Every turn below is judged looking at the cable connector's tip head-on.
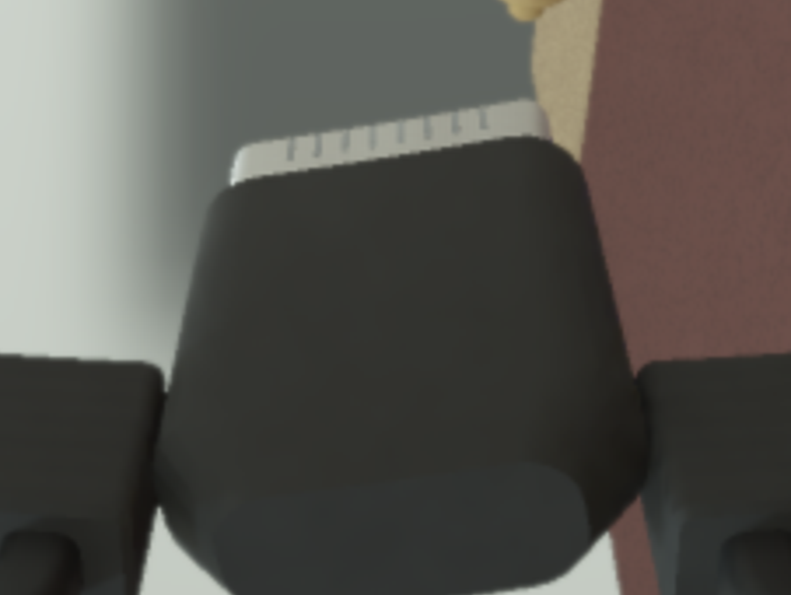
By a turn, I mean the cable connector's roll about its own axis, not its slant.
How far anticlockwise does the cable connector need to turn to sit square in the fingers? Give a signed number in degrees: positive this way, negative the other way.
10
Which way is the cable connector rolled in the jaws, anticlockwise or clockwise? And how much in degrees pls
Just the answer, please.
Clockwise, 10°
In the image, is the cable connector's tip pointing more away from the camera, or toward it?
Away
